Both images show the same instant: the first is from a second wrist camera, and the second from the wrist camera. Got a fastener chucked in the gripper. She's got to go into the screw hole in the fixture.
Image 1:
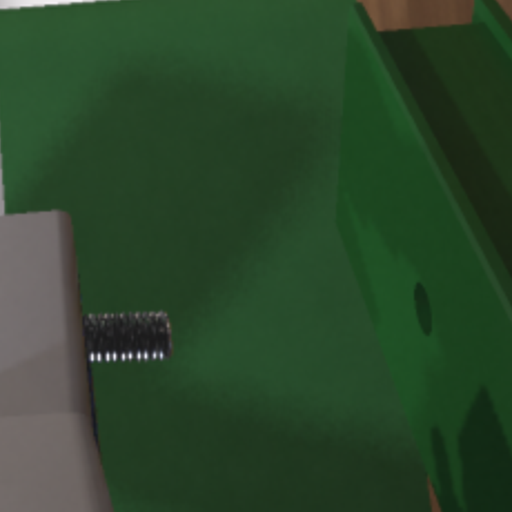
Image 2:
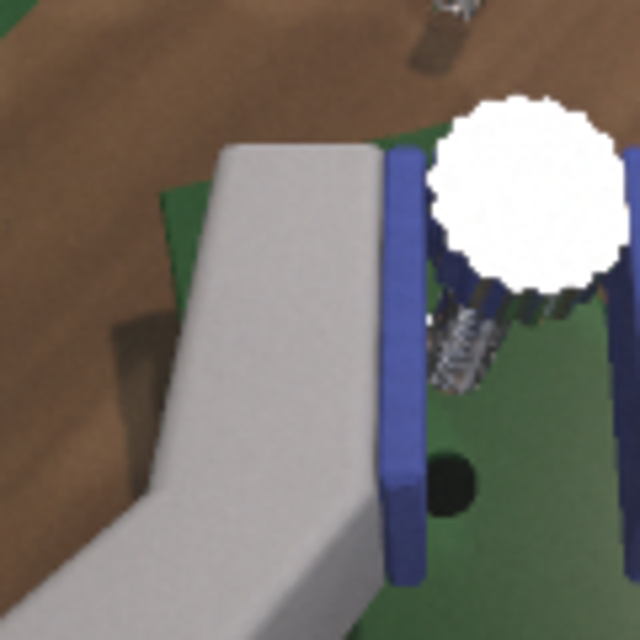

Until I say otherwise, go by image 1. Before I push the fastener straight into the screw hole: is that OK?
No. Tilt the fastener's tail end 11° away from the viewer, pivoting on its tip. Move the fastener 0.0014 m toward the top of the picture and 0.0012 m away from the viewer. Then slide it straight in.
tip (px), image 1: (167, 335)
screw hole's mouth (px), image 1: (423, 308)
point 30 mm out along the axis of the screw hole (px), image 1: (127, 323)
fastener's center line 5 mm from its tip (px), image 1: (119, 337)
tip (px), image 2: (452, 359)
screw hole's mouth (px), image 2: (444, 483)
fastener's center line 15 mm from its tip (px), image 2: (495, 268)
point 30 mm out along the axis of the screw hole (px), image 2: (444, 307)
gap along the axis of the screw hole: 0.0260 m
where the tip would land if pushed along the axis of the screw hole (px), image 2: (451, 506)
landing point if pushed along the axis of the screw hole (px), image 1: (429, 323)
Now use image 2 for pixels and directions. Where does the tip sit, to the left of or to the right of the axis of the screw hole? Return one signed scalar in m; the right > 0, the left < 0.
+0.0005
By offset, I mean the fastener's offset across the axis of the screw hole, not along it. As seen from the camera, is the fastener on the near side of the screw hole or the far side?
near
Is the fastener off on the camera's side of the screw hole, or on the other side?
the camera's side
